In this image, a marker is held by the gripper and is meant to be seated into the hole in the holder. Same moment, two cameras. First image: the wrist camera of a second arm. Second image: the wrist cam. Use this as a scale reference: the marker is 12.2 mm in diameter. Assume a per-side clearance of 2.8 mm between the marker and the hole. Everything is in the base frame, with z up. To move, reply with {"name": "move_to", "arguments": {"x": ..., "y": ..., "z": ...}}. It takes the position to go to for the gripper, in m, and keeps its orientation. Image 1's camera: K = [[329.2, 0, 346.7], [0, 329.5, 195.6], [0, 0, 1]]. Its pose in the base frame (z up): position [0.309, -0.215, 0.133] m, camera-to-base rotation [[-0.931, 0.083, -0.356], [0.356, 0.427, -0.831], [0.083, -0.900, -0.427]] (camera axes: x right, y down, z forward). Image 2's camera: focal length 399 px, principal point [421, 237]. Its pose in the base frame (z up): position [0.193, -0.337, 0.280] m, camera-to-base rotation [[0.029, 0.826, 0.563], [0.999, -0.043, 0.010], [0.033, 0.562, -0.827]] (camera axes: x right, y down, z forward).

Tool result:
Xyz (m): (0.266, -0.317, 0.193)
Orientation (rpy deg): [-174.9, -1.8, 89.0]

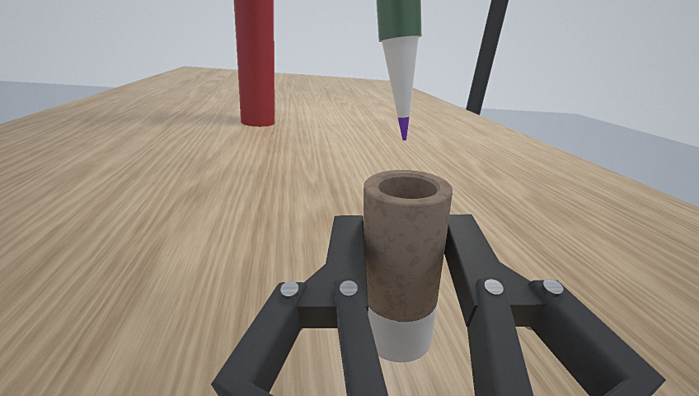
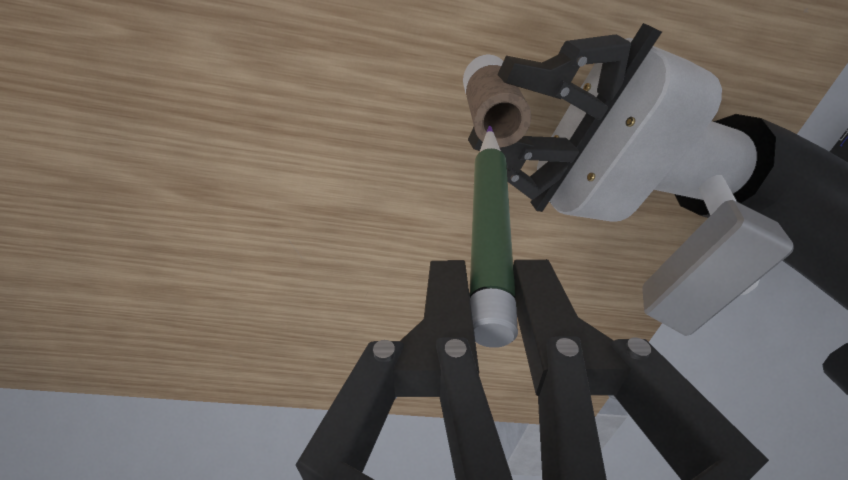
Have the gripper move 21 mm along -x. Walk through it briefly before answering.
Now at (0.266, -0.317, 0.193)
Move by (-0.021, 0.000, 0.000)
x: 0.266 - 0.021 = 0.245
y: -0.317 + 0.000 = -0.317
z: 0.193 + 0.000 = 0.193
Answer: {"name": "move_to", "arguments": {"x": 0.245, "y": -0.317, "z": 0.193}}
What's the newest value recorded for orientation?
[-174.9, -1.8, 89.0]
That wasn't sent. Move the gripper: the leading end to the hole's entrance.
{"name": "move_to", "arguments": {"x": 0.268, "y": -0.309, "z": 0.181}}
